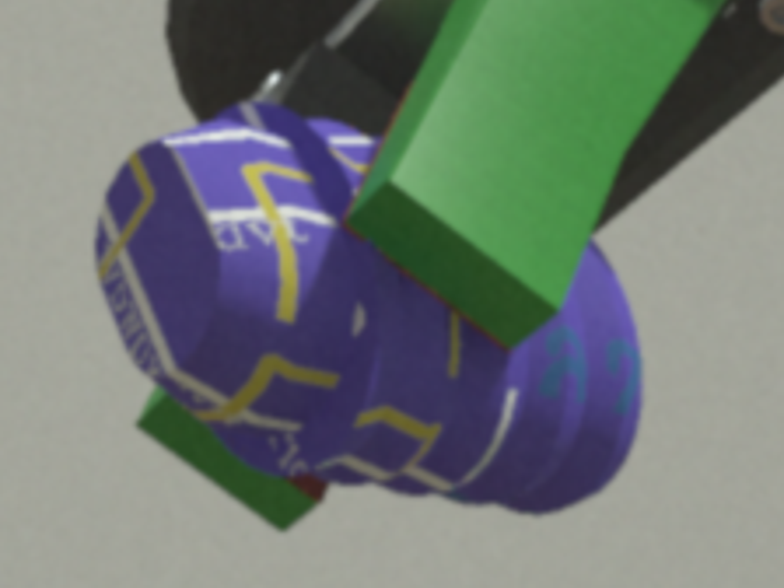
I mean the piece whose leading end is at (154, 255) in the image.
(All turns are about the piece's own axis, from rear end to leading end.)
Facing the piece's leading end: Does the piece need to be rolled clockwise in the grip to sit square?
yes
